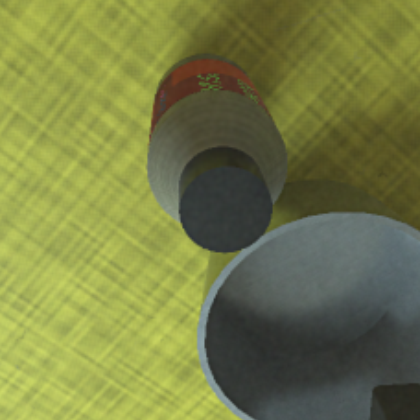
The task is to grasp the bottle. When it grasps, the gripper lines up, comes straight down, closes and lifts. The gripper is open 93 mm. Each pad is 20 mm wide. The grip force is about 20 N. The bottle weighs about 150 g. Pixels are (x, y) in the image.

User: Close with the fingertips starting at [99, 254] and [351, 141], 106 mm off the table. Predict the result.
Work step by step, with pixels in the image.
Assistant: Way in: clear.
The fingers overlap it by 24 mm from their tips.
Width at the pads: 30 mm
Once gripped, the pads press on it about 30° from head-on.
Weight: about 150 g
Center of mass: [211, 139], 5 mm horizontally from the middle of where it's gripped
The pads can hold that.
Answer: It's held firmly, and lifts cleanly.
